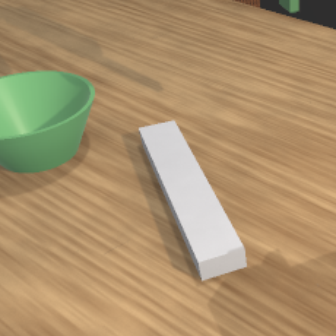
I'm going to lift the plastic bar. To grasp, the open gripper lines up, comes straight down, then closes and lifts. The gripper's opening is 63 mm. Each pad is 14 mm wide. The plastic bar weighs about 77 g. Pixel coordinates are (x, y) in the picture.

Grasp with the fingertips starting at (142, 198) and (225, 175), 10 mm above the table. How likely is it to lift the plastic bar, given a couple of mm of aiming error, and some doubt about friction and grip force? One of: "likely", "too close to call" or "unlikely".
likely
